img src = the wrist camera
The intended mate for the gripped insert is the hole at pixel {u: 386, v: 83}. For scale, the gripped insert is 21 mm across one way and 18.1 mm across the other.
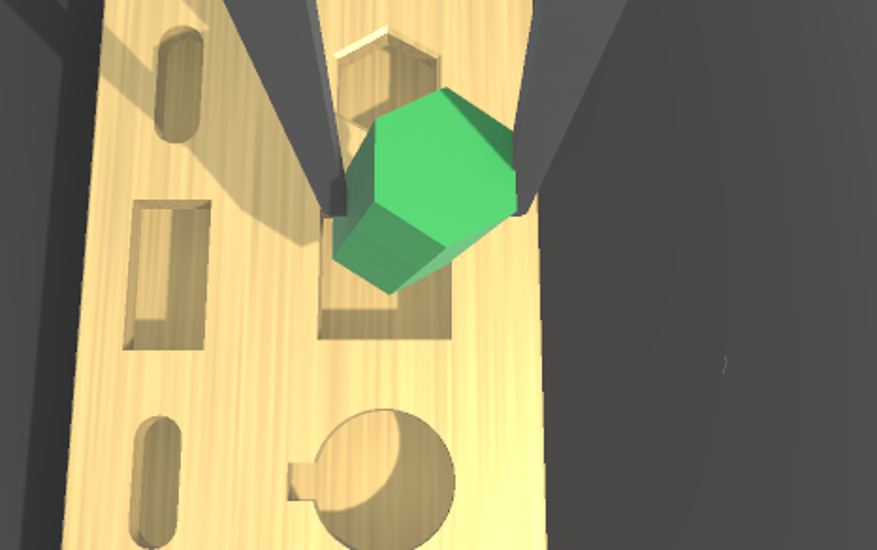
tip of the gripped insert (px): (389, 229)
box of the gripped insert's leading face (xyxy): [332, 169, 445, 291]
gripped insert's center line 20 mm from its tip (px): (421, 194)
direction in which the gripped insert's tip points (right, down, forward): [-0.25, 0.21, 0.95]
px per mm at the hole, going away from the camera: 5.0
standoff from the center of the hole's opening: 22.0 mm
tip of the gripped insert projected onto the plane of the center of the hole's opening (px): (394, 260)
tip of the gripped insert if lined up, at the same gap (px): (381, 29)
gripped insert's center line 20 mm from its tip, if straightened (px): (384, 192)
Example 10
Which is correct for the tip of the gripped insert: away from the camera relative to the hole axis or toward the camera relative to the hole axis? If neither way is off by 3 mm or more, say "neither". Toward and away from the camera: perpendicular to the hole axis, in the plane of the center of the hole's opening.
toward
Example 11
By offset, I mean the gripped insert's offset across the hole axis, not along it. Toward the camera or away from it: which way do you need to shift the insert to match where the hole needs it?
Away
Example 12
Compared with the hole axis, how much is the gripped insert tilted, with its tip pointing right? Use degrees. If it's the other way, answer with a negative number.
-14
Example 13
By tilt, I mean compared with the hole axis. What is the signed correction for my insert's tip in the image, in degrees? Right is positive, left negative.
14°
